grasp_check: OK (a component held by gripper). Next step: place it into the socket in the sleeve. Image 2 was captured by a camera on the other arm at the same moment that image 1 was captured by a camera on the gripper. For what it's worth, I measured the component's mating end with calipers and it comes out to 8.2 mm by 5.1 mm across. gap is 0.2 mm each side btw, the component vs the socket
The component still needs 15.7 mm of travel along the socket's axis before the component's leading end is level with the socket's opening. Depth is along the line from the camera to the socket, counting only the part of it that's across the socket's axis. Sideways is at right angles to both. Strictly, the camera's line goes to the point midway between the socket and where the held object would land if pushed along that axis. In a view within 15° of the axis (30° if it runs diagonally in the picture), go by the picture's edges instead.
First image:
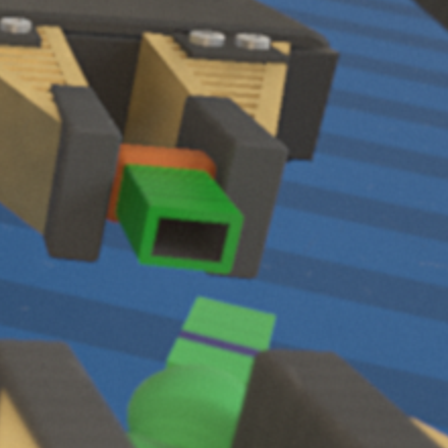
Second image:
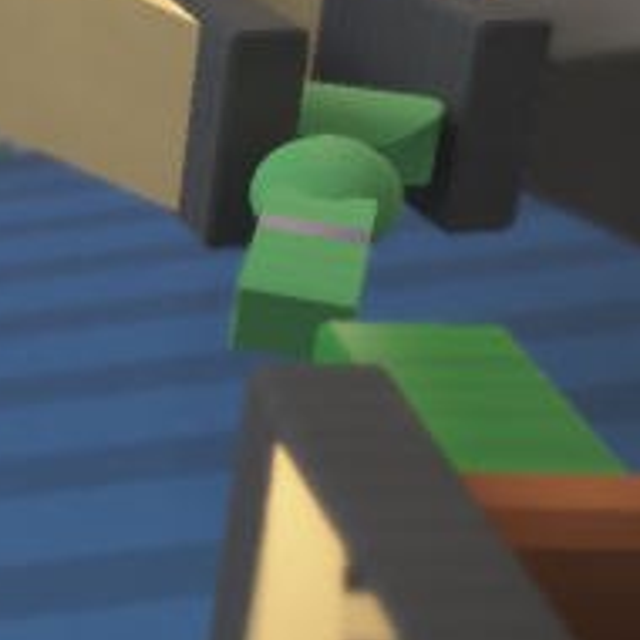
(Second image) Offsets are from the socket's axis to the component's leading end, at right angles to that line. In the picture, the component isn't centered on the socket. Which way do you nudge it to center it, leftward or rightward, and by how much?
Rightward, 4.0 mm
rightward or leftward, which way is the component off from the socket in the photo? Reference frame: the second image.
leftward
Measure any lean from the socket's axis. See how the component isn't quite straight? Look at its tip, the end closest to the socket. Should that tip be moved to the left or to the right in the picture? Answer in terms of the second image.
Right
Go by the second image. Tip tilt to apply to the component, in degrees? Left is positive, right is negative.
-18°
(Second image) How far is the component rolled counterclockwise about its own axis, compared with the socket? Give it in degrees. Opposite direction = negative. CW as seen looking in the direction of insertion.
0
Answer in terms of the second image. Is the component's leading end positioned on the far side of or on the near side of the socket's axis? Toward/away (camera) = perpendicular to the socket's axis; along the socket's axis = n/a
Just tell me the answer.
far side
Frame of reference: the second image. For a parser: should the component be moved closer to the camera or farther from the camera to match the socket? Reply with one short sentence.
It should be moved closer to the camera.
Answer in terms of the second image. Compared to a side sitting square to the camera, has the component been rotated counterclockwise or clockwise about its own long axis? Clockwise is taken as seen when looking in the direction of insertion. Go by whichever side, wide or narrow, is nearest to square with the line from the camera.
clockwise
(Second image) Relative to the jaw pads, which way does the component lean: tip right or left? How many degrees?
32° left
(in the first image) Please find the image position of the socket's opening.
[189, 239]
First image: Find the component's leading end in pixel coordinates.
[231, 324]
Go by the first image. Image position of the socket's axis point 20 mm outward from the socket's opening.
[233, 306]
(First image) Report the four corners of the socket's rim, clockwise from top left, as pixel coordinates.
[158, 216], [230, 223], [221, 263], [150, 255]
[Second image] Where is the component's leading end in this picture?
[291, 327]
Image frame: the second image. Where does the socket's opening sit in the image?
[401, 383]
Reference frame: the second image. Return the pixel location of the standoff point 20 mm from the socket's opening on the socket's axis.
[308, 249]
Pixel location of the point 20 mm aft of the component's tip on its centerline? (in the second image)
[319, 221]
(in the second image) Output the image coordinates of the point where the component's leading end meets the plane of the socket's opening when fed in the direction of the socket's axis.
[361, 441]
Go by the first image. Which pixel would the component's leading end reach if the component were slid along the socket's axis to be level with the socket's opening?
[198, 271]
